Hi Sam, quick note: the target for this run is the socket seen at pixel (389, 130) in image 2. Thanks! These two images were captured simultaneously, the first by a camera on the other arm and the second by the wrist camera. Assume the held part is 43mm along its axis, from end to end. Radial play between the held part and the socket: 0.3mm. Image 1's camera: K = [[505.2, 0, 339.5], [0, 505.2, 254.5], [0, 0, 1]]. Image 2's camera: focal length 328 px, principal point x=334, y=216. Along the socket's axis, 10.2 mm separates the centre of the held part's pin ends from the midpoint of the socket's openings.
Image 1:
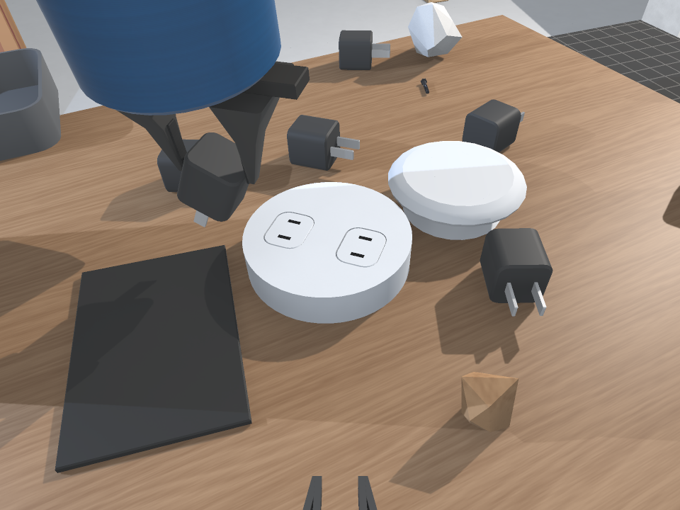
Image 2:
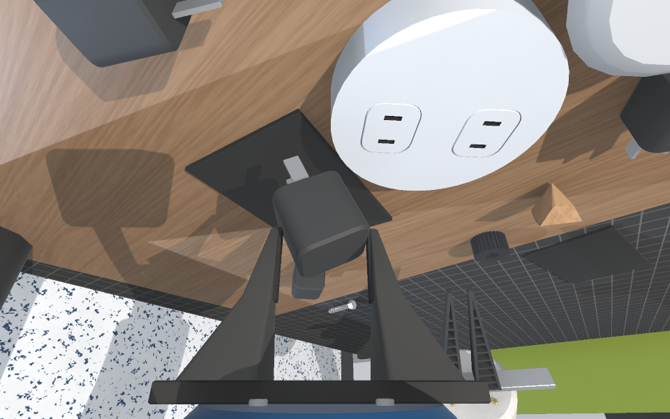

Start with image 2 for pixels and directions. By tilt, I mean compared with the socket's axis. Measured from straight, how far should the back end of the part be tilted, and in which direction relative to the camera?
2.0°, toward the camera

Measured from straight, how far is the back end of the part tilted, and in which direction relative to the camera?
2.0°, away from the camera

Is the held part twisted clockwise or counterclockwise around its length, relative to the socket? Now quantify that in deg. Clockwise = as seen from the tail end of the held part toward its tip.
2.5° counterclockwise

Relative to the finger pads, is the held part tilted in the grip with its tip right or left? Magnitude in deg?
24.8° left

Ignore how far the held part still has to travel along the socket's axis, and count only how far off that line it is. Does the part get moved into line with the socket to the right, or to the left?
right

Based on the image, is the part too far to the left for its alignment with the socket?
Yes

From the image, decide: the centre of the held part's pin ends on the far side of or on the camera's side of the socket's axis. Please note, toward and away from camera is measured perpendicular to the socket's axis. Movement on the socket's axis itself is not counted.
far side

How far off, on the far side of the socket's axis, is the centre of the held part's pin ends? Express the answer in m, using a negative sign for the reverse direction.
0.0103

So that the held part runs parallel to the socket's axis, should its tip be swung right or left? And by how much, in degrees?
24.5° right

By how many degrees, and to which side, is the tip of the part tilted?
24.5° to the left

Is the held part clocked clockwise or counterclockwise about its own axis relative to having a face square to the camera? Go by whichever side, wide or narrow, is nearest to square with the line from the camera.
clockwise
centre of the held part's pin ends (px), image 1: x=205, y=216
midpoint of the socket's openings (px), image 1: x=289, y=229
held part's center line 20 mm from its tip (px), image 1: x=213, y=190
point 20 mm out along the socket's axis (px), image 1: x=285, y=199
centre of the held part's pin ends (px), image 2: x=291, y=168
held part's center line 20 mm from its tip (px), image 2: x=310, y=205
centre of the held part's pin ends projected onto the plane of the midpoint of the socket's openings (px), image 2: x=293, y=150
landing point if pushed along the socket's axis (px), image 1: x=209, y=230
